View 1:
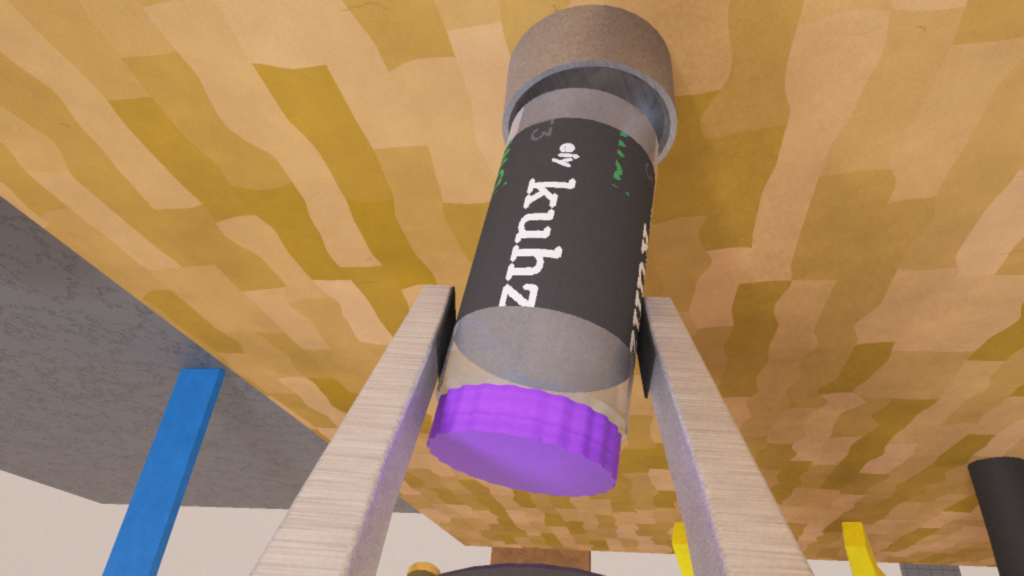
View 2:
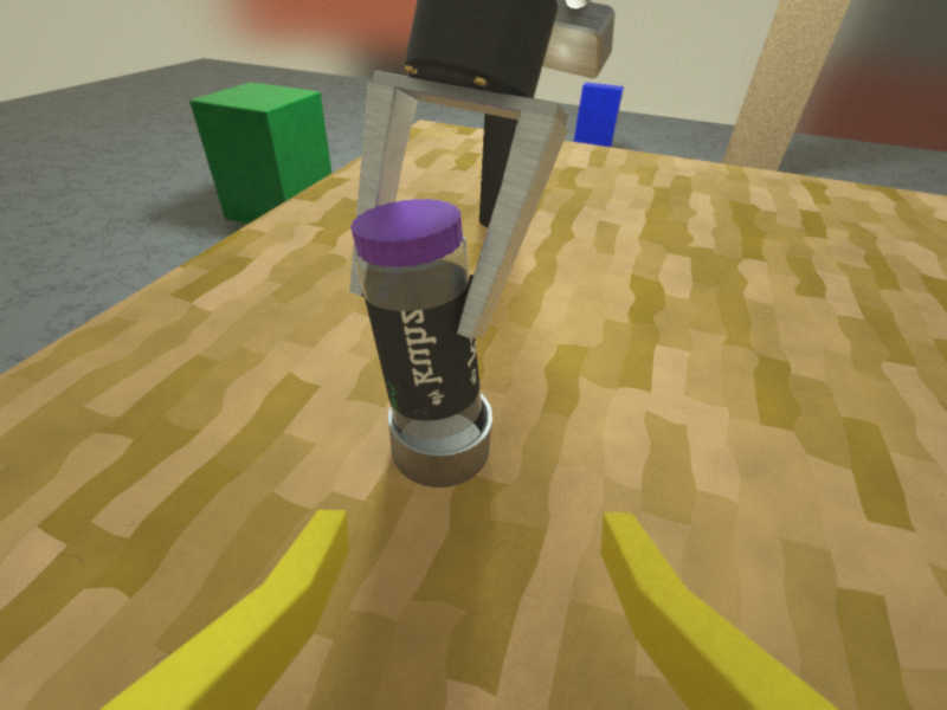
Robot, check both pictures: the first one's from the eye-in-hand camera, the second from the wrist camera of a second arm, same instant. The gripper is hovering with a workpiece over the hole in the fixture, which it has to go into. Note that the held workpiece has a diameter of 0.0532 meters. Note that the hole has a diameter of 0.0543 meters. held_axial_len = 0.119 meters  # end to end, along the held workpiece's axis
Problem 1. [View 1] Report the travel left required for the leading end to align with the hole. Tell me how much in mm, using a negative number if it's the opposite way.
-1.7
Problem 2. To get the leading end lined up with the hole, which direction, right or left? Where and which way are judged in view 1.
Right
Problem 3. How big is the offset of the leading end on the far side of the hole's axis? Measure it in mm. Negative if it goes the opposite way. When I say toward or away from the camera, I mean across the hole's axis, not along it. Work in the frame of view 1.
0.6
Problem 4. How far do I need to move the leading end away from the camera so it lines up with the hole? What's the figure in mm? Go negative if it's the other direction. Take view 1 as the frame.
-0.6
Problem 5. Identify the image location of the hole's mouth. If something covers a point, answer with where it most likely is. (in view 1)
[588, 133]
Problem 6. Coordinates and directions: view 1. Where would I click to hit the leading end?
[583, 143]
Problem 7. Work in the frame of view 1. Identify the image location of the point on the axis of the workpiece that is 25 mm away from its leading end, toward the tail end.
[573, 196]
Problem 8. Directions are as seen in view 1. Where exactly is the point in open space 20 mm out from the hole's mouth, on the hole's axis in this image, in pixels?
[587, 174]
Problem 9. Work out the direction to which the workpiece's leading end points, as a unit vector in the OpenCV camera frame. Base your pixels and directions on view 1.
[0.20, -0.84, 0.51]
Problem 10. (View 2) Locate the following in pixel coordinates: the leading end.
[437, 408]
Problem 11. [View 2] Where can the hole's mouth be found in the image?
[440, 414]
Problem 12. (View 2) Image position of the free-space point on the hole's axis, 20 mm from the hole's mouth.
[440, 390]
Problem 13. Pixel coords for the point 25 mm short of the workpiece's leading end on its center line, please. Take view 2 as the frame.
[432, 376]
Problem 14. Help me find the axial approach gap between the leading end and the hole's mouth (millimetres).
4.6
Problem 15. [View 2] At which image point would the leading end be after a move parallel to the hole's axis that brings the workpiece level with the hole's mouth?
[437, 414]
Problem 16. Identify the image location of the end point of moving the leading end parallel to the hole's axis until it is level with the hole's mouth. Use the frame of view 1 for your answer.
[583, 134]
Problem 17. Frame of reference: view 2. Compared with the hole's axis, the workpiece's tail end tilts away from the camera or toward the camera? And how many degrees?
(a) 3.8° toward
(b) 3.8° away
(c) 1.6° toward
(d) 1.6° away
b
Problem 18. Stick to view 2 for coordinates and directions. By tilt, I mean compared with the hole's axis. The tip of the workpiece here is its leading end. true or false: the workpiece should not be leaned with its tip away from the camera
false
